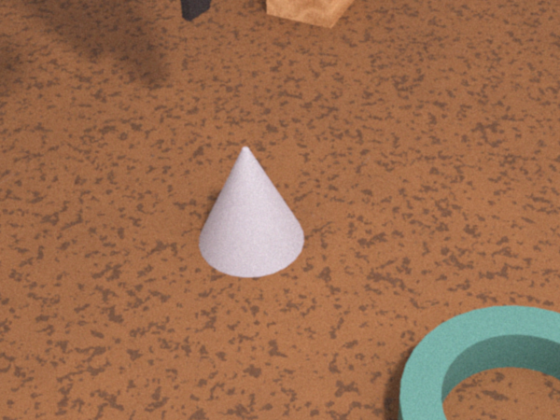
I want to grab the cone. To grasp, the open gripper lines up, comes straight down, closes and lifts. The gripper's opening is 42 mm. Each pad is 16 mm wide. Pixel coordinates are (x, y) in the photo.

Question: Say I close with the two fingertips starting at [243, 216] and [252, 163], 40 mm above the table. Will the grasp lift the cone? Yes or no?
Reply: Yes
